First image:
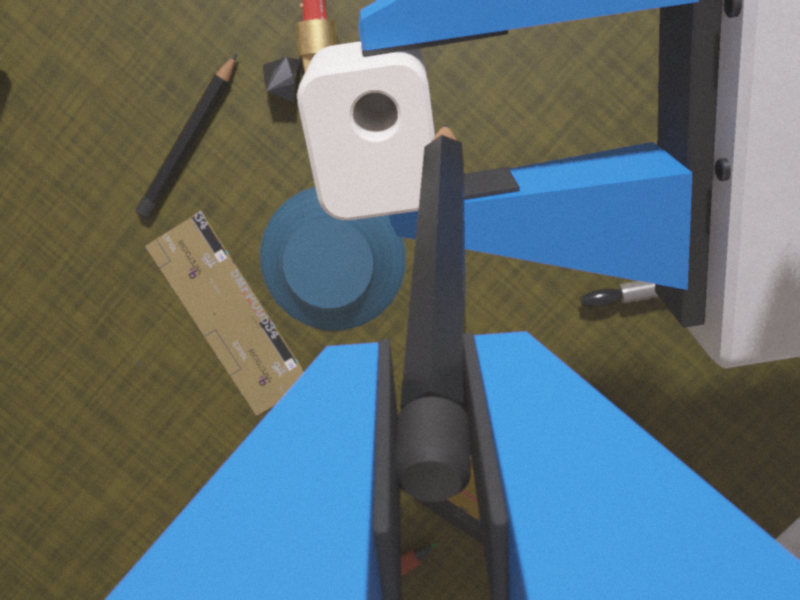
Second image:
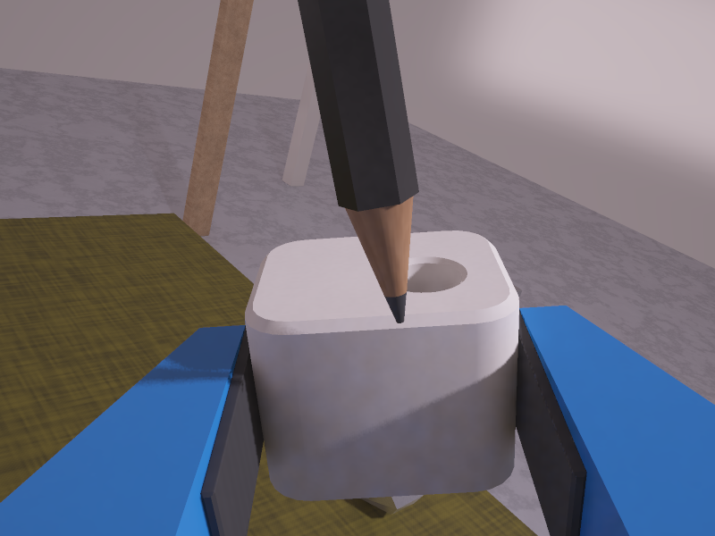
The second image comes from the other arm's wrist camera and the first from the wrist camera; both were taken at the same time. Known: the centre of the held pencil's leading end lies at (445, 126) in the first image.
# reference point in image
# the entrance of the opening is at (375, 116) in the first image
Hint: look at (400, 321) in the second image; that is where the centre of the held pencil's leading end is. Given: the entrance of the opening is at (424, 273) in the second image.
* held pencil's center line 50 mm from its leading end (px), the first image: (440, 256)
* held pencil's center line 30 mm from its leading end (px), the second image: (349, 33)
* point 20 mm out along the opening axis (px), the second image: (419, 117)
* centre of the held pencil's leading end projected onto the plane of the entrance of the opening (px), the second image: (400, 330)
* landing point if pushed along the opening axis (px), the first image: (445, 124)
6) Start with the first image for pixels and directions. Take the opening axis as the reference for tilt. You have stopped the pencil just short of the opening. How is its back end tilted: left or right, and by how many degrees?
Left, 5°
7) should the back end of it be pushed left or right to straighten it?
right
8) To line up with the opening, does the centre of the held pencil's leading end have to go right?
no
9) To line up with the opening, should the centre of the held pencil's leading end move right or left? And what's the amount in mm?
left, 14.2 mm
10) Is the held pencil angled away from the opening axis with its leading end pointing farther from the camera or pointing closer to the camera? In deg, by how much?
closer, 7°
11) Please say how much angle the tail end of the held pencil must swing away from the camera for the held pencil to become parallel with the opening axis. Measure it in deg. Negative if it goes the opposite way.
-7
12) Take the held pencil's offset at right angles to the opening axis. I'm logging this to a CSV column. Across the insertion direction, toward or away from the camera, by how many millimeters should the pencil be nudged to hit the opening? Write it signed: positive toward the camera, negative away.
3.0
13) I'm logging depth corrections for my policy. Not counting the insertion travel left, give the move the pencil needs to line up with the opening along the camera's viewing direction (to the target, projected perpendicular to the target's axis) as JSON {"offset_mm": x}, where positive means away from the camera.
{"offset_mm": -3.0}
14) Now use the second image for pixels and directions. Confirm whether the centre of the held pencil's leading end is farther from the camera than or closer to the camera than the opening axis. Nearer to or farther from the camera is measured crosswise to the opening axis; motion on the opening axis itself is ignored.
closer
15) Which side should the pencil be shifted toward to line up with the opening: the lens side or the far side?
the far side
